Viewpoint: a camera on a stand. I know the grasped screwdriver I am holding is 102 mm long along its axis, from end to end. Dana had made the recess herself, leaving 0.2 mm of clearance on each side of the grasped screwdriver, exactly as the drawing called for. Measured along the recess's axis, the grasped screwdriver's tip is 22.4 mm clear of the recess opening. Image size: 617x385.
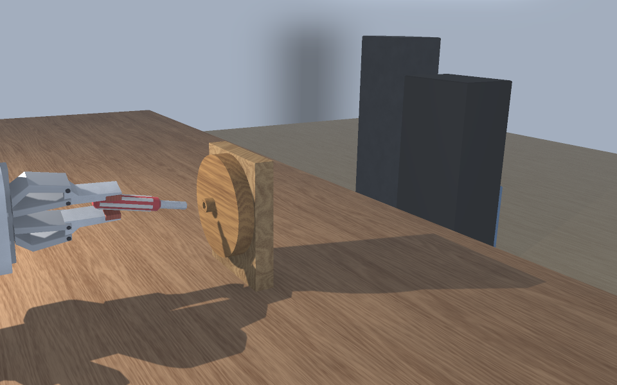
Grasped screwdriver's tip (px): [185, 205]
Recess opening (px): [204, 205]
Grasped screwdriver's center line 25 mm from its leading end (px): [164, 204]
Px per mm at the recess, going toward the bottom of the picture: 0.9
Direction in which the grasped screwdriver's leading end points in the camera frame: [0.83, 0.06, 0.56]
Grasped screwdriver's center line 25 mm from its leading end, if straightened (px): [164, 208]
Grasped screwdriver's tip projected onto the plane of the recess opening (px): [204, 202]
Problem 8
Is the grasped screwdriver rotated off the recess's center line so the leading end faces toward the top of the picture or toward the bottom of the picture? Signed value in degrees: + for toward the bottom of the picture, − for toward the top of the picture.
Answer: 11
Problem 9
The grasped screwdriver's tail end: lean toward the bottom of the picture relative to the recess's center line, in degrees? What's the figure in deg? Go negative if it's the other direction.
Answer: -11
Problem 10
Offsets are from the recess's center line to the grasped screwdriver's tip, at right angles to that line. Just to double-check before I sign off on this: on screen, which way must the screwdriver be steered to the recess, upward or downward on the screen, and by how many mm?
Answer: Downward, 3 mm
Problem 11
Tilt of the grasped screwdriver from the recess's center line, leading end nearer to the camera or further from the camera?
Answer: Further
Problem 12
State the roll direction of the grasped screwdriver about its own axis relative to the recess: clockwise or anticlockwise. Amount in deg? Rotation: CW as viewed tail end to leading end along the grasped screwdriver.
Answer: Hard to tell from this view: probably between 43° clockwise and 16° anticlockwise. A closer look or another angle would help.
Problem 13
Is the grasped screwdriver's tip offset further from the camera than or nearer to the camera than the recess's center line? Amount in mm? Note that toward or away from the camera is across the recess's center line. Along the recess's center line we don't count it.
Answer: Can't tell exactly from this view: somewhere between 5 mm nearer and 9 mm further. A closer look or another angle would help.
